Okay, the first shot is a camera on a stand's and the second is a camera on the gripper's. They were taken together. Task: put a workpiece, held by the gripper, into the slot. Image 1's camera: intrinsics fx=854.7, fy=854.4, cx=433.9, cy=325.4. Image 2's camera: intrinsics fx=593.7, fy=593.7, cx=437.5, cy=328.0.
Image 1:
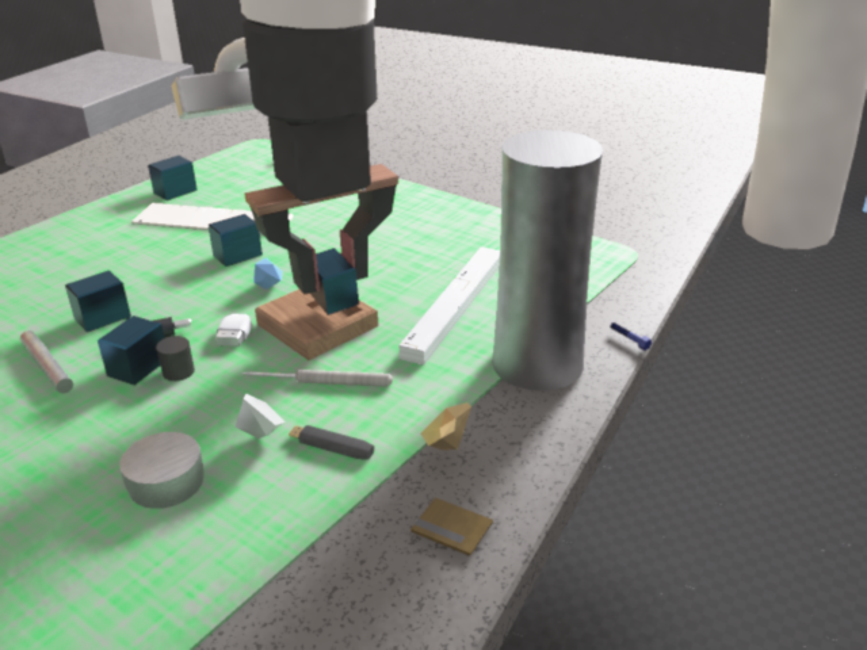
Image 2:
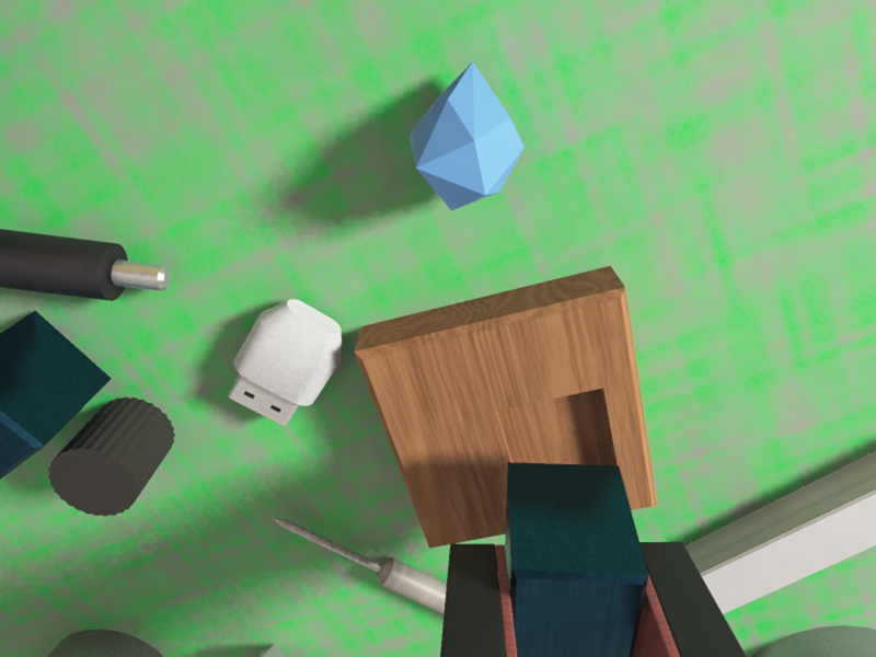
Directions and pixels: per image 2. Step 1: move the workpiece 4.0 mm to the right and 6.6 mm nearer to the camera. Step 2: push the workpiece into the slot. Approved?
No. Tilt the workpiece's back end 4.1° to the right, pivoting on its leading end. Roll it 13.8° anticlockwise, as seen from its back end. Then make that move, and push it straight in.
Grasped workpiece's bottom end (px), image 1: [334, 299]
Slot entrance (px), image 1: [334, 307]
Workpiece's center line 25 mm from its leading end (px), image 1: [329, 266]
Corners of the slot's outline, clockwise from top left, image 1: [305, 304], [333, 292], [363, 309], [334, 323]
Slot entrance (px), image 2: [562, 457]
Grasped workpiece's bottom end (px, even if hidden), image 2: [557, 515]
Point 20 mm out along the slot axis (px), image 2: [579, 522]
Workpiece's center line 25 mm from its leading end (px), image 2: [570, 622]
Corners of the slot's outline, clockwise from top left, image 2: [496, 411], [603, 387], [623, 499], [526, 518]
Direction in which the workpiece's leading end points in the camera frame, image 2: [0.08, -0.48, 0.87]
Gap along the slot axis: 10.4 mm
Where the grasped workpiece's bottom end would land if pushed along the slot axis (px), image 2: [550, 482]
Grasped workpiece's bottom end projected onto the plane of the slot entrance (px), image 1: [335, 313]
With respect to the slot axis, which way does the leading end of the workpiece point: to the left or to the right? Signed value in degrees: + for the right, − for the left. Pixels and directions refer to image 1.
2.6
